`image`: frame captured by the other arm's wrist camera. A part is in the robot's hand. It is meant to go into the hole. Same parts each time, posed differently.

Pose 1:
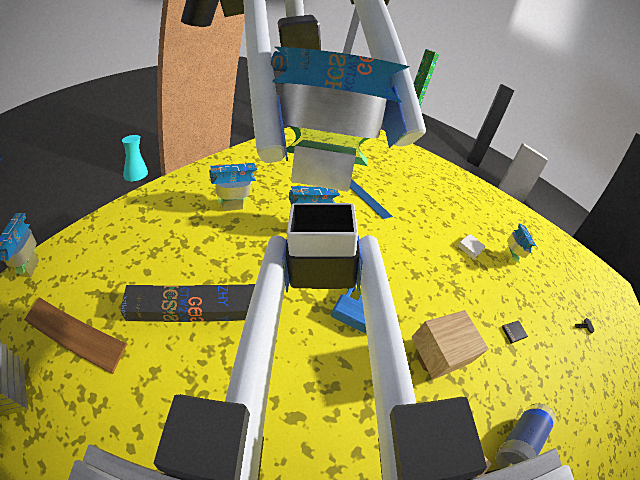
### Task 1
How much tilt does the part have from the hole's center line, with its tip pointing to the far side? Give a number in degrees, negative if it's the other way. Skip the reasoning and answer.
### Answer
-13
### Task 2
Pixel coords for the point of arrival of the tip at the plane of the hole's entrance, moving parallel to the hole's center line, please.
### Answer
(322, 211)

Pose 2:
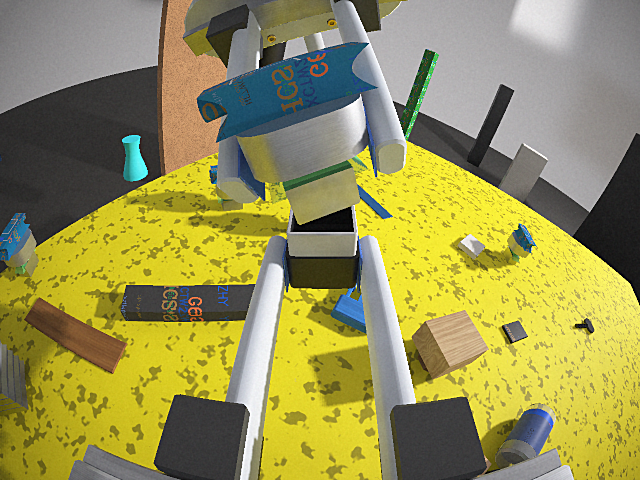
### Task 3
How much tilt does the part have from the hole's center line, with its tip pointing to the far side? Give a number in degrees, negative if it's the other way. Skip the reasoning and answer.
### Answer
1
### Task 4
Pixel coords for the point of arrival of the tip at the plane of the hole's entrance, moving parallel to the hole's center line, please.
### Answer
(324, 235)

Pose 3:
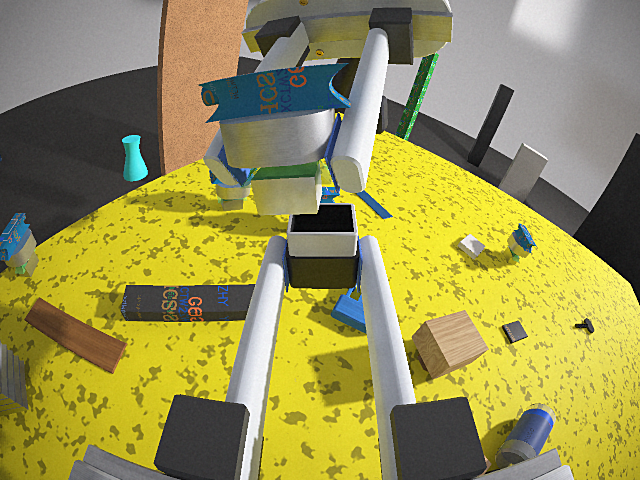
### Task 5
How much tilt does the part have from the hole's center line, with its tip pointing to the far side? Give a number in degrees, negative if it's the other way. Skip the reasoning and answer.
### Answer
-7
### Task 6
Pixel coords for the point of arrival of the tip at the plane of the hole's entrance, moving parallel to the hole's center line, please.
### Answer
(293, 226)

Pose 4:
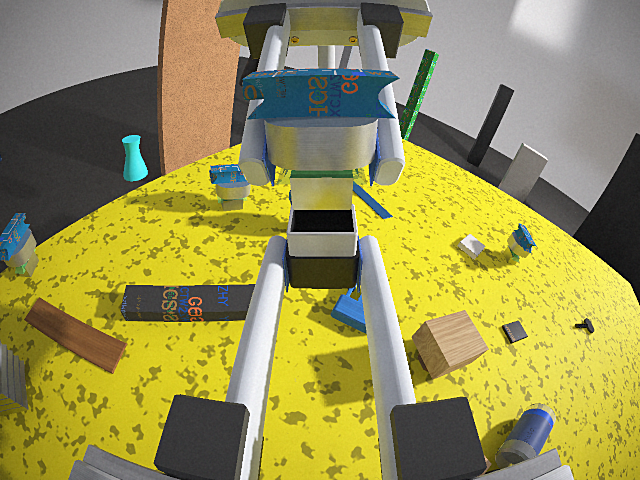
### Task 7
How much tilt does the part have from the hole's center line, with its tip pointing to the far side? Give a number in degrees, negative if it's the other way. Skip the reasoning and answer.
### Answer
0
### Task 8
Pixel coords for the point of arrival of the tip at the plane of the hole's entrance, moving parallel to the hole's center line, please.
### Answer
(322, 217)

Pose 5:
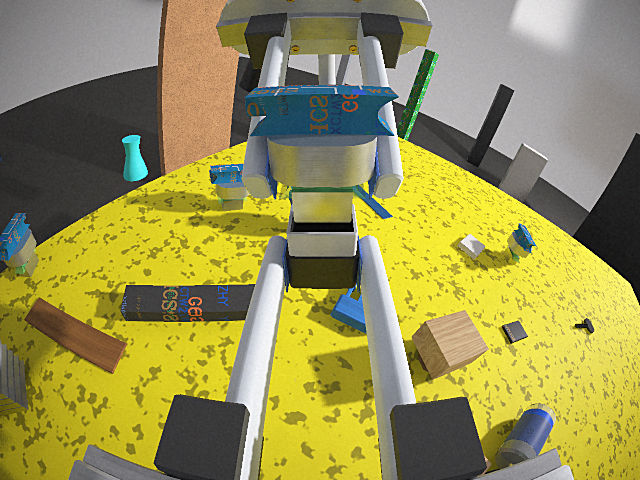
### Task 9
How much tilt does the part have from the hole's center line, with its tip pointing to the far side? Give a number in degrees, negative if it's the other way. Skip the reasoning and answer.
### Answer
0
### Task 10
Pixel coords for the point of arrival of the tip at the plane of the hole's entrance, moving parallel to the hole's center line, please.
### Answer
(322, 217)

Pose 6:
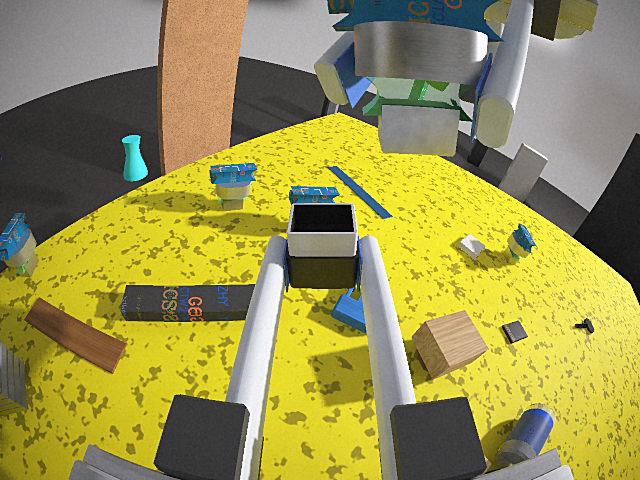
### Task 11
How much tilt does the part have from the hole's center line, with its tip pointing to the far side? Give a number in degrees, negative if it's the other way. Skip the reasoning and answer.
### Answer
-6
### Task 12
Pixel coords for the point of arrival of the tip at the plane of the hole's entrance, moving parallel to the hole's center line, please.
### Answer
(397, 238)

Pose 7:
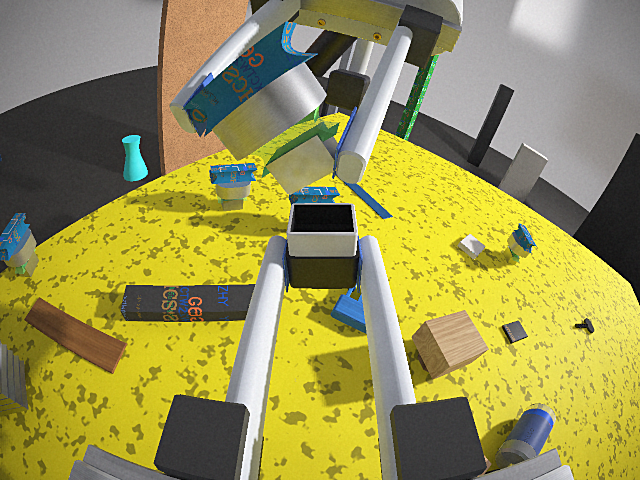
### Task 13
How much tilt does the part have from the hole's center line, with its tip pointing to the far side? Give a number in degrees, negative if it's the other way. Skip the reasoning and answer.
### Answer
-7
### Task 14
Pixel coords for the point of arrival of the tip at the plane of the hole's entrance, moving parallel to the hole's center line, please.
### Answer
(317, 217)

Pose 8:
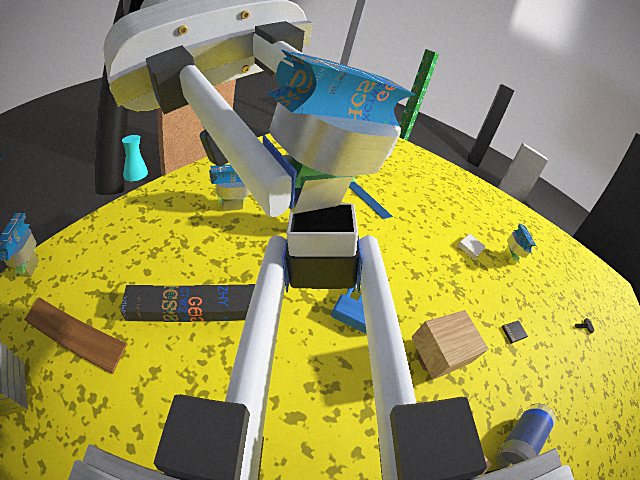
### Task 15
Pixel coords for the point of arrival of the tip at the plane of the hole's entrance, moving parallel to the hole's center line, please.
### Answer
(307, 224)
